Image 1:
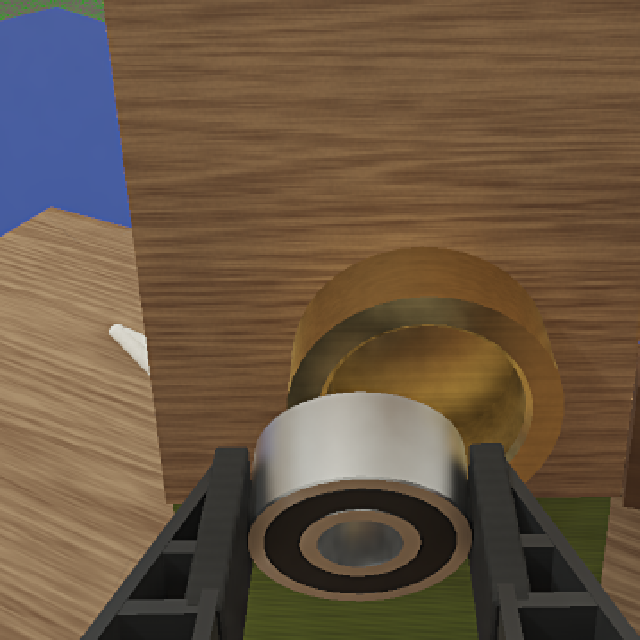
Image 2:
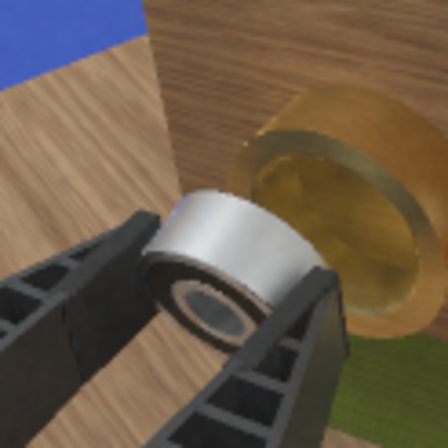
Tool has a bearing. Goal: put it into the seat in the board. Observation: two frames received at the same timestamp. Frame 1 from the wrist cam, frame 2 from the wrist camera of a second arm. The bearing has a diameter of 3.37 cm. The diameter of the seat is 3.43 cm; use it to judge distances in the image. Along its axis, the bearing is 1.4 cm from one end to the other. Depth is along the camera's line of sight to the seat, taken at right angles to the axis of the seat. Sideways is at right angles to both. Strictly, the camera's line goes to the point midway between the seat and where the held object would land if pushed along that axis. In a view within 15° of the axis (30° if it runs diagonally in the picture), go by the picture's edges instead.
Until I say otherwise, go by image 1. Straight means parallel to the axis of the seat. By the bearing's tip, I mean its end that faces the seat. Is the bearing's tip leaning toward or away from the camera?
It's leaning toward the camera.

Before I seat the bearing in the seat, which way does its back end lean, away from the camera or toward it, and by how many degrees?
Away from the camera, by 13 degrees.

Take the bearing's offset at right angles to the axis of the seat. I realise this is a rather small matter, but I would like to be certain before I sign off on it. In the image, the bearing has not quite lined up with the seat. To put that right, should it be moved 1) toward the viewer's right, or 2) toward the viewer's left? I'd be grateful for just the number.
1

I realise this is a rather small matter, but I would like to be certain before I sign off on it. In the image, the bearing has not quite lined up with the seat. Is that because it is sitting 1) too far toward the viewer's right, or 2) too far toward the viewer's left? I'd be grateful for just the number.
2

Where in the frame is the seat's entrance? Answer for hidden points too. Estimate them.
(425, 414)

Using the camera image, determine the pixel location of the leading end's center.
(359, 458)

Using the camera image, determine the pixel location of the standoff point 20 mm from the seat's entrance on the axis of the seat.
(433, 505)

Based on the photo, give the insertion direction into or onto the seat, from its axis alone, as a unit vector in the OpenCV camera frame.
[-0.02, -0.39, 0.92]

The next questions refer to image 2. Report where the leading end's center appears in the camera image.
(255, 254)

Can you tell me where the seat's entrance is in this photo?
(333, 237)

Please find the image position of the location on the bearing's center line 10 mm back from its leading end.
(227, 295)

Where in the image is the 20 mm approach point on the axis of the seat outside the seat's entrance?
(273, 303)

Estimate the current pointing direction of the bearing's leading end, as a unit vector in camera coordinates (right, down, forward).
[0.49, -0.65, 0.58]

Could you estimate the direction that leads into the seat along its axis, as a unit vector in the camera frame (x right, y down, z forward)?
[0.54, -0.46, 0.71]

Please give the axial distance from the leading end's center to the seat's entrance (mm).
9.4 mm

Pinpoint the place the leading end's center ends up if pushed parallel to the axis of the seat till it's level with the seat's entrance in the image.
(283, 225)

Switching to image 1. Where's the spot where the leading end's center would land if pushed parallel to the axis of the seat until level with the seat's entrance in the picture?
(360, 418)

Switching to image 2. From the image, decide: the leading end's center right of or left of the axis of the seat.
Left

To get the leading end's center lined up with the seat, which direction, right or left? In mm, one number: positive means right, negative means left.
8.3

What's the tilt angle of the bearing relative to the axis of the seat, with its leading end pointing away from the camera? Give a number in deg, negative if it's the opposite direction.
-10

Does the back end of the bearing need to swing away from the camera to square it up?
No
